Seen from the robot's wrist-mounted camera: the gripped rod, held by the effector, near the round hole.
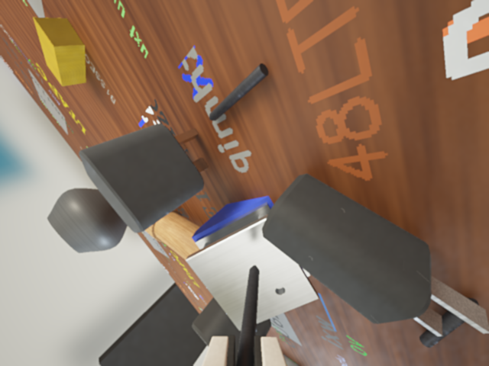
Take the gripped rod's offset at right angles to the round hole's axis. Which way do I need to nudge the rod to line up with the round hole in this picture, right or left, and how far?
Right, 10.3 mm
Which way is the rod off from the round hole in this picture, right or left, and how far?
Left, 10.3 mm
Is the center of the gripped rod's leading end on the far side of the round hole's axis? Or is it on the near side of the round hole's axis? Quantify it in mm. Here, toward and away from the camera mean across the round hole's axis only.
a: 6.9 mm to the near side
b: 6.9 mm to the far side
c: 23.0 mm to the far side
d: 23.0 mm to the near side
d
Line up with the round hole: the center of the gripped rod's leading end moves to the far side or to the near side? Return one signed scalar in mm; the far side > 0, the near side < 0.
+23.0
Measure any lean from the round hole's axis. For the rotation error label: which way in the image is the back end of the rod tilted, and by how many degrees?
Left, 5°
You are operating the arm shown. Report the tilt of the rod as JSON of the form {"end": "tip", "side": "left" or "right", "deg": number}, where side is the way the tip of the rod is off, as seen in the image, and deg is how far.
{"end": "tip", "side": "right", "deg": 5}
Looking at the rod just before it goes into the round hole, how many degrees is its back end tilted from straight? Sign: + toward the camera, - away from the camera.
-2°
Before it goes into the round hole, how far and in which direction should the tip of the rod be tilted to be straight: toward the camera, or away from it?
2° away from the camera
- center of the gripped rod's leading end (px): x=254, y=266
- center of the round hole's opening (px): x=280, y=290
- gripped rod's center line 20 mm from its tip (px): x=250, y=313
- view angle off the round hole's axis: 45°
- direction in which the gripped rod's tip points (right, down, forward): [0.12, -0.28, 0.95]
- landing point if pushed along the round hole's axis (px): x=254, y=251
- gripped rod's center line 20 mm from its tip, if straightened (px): x=255, y=311
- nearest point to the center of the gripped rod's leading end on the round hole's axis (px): x=283, y=309
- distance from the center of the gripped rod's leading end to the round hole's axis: 25.2 mm
